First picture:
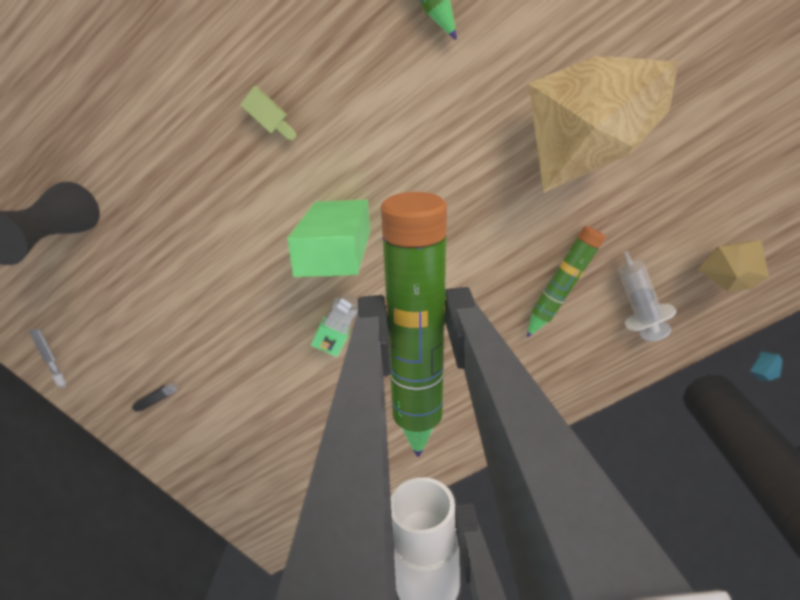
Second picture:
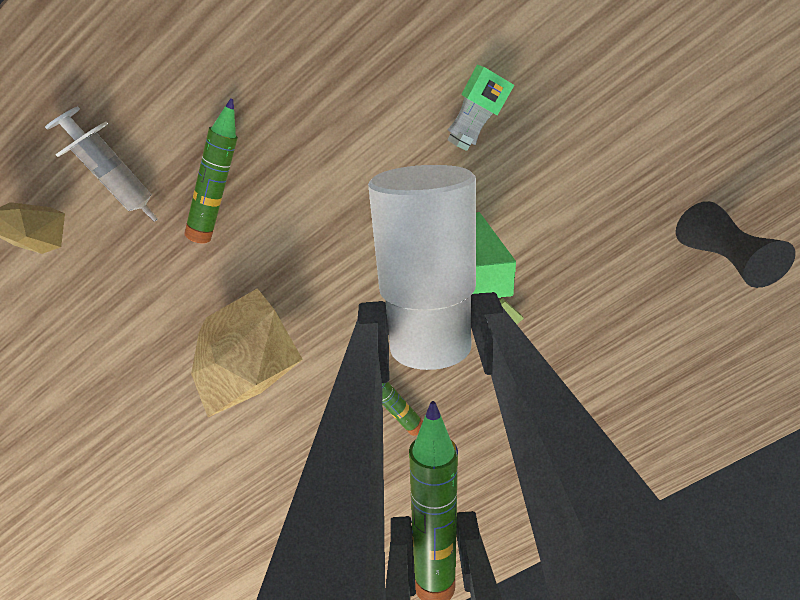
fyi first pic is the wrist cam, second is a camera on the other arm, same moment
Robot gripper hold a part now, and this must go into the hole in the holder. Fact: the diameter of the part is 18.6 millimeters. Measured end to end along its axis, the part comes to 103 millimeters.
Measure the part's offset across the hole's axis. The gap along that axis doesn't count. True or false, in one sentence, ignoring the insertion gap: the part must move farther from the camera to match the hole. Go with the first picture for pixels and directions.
False, it must not move farther from the camera.
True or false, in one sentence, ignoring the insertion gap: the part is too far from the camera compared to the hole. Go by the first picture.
True, it is too far from the camera.
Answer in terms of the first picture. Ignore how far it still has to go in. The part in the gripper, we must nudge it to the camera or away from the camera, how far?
To the camera, 2.2 mm.
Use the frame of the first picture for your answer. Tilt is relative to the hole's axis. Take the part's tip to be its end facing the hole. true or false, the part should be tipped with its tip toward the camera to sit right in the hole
true
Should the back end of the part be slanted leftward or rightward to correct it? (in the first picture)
It should be slanted leftward.
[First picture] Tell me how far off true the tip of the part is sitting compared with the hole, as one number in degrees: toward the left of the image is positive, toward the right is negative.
2°
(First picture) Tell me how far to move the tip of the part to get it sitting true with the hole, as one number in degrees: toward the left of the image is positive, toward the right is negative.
-2°
